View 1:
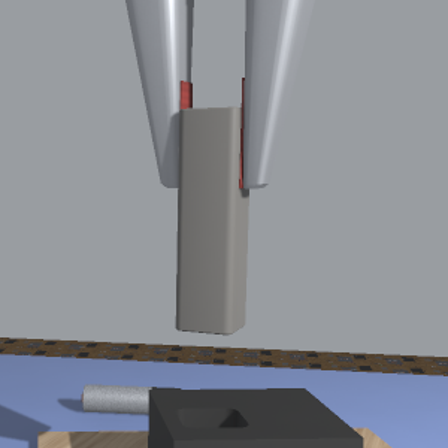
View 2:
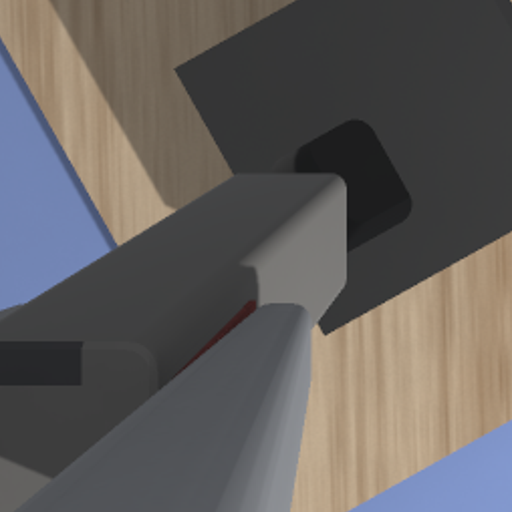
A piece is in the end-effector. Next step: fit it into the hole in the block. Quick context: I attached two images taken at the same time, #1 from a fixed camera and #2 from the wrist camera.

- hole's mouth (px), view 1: [211, 417]
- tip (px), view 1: [210, 328]
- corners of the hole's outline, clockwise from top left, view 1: [173, 408], [235, 408], [251, 427], [184, 428]
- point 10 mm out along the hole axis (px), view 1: [211, 391]
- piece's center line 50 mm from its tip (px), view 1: [214, 187]
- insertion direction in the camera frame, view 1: [0.01, 0.99, 0.16]
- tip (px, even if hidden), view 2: [287, 232]
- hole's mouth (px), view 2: [340, 190]
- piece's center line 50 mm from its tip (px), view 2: [164, 344]
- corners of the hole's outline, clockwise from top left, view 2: [262, 168], [363, 111], [419, 212], [318, 268]
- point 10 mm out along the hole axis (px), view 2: [328, 202]
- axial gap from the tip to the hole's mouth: 3.32 cm
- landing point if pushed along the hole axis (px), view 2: [335, 188]
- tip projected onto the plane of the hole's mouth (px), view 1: [208, 417]
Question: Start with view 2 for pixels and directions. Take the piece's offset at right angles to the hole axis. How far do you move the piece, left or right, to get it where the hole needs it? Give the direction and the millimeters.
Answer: 1.1 mm right
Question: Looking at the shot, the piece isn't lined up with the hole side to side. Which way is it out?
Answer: Left
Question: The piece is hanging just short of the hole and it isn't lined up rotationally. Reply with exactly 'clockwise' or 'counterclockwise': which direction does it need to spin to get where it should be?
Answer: counterclockwise
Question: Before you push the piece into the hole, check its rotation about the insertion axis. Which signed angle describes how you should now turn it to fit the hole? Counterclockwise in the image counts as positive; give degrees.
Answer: +29°
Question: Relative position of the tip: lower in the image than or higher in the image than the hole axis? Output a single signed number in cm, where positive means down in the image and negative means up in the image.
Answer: -0.03
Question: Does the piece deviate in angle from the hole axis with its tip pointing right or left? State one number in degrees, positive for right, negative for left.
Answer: 0
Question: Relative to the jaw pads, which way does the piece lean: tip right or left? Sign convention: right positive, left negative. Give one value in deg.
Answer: 0
